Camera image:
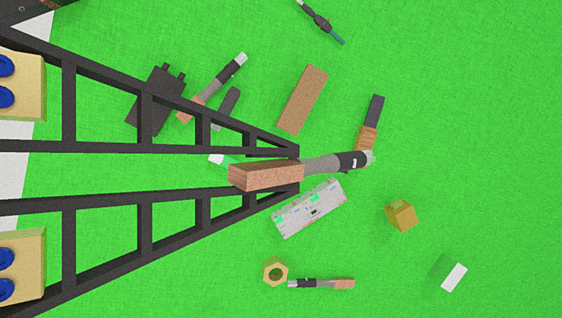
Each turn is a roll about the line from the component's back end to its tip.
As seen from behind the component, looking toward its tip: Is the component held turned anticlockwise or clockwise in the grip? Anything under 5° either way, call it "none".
Clockwise
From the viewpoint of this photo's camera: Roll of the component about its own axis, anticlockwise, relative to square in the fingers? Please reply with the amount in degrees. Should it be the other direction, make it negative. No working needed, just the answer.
-12
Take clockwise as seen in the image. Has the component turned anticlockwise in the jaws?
No
